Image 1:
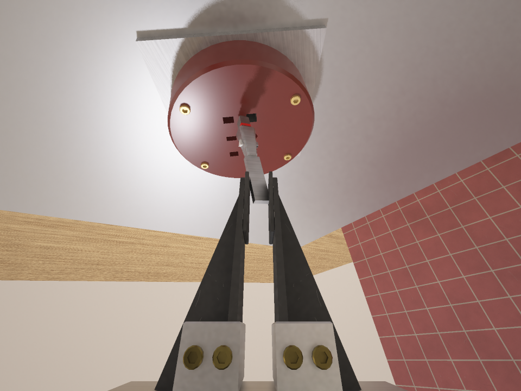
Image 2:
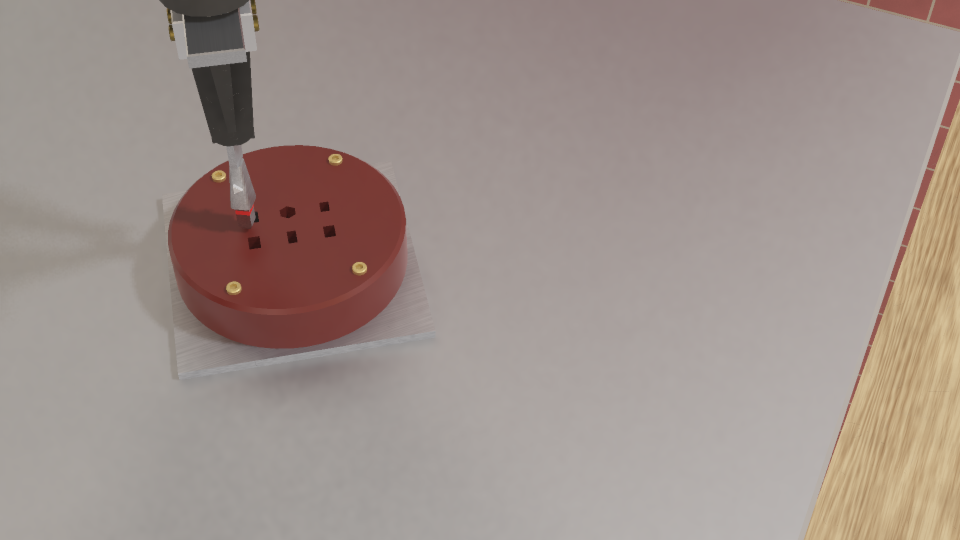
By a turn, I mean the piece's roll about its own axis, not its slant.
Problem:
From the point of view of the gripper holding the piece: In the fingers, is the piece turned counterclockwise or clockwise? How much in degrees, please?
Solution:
clockwise, 20°
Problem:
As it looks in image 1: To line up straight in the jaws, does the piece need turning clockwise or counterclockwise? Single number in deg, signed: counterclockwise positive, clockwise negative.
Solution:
20
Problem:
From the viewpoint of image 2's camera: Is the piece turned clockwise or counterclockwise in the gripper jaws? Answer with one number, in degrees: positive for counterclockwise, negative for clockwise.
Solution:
-20
